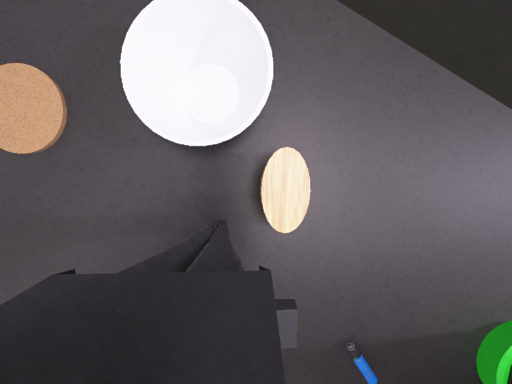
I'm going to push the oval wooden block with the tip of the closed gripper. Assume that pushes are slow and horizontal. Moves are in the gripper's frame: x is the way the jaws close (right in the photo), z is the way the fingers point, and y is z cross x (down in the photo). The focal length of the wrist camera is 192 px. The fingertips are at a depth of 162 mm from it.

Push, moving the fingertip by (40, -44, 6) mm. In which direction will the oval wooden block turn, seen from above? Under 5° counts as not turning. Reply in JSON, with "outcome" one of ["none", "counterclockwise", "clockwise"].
{"outcome": "clockwise"}

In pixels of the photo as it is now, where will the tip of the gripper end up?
(268, 174)

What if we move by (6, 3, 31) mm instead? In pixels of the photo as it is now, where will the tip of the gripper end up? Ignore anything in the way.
(233, 219)

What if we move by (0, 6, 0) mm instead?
(222, 235)

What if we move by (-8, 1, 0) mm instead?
(212, 230)

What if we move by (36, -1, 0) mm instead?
(265, 227)
